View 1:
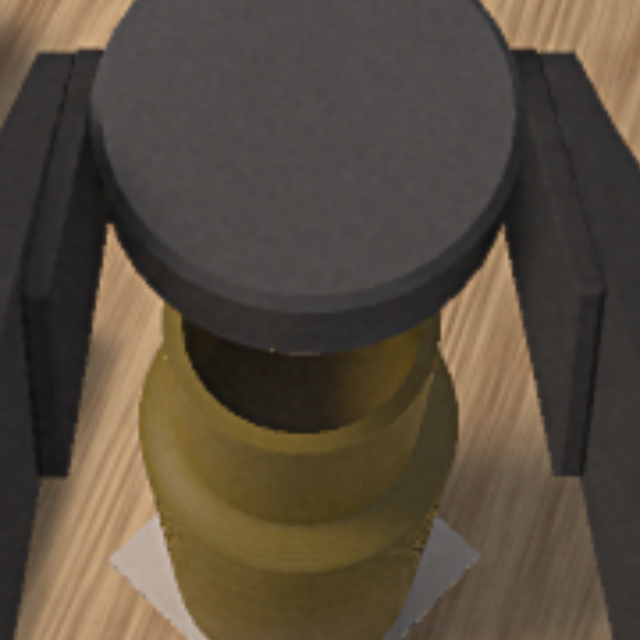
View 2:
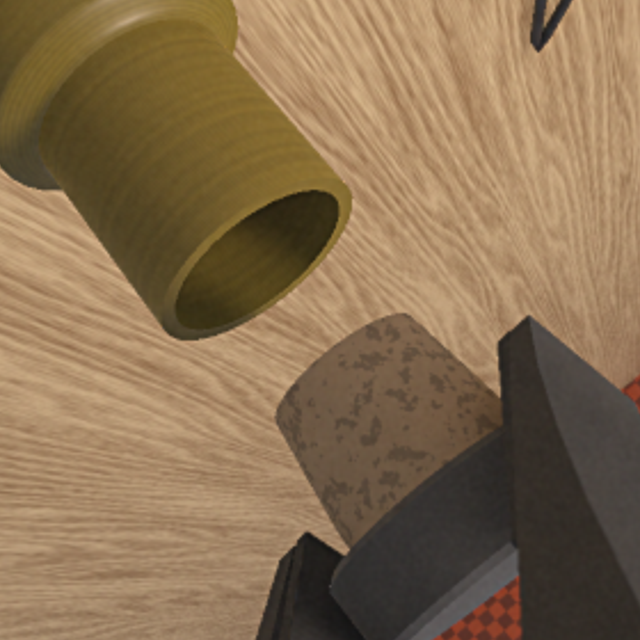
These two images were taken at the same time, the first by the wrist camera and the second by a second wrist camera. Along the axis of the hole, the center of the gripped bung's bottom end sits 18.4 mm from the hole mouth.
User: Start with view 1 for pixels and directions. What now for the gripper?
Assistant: It's lined up and straight, so slide it straight in.
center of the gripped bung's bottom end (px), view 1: (304, 252)
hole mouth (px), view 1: (301, 319)
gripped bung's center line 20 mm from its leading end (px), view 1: (306, 161)
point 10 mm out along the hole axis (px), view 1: (302, 284)
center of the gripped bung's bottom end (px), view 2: (345, 371)
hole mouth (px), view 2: (258, 262)
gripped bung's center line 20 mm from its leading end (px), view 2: (448, 500)
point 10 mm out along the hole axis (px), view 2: (305, 320)
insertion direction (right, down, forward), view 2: [-0.61, -0.77, 0.18]
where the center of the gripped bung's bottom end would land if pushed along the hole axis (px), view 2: (258, 262)
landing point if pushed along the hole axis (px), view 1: (302, 320)
